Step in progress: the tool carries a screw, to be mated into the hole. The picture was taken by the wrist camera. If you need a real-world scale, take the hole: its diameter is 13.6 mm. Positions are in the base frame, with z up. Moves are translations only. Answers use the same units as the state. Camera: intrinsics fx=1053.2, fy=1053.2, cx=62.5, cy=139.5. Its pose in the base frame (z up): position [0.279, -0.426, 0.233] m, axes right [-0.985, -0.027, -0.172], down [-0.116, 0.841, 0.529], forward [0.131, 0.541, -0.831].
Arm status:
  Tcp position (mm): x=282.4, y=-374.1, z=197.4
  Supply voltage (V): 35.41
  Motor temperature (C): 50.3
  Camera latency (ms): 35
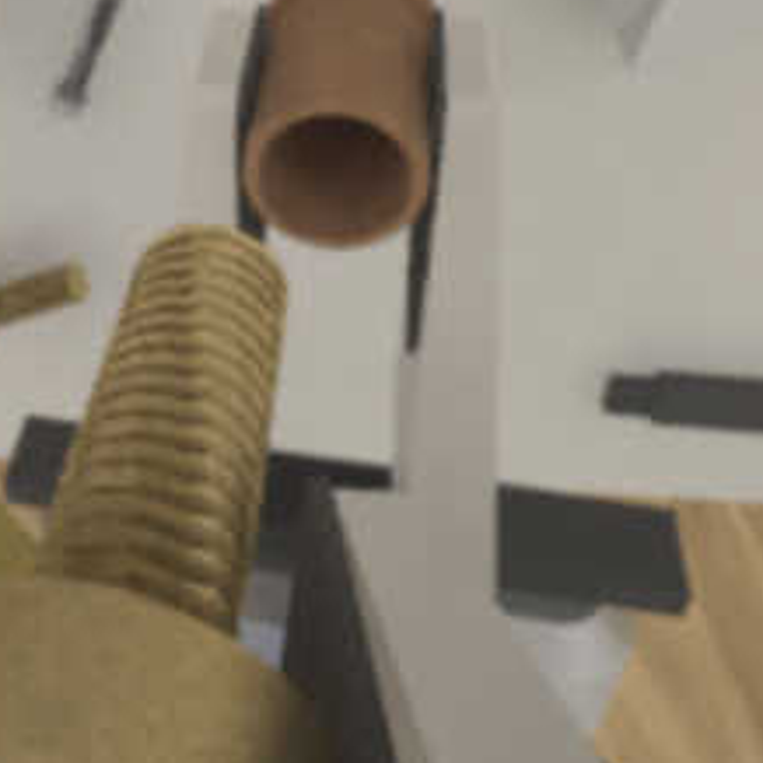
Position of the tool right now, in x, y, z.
x=282.4, y=-374.1, z=197.4
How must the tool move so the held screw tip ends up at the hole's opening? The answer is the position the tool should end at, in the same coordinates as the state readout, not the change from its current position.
x=272.4, y=-372.8, z=179.4
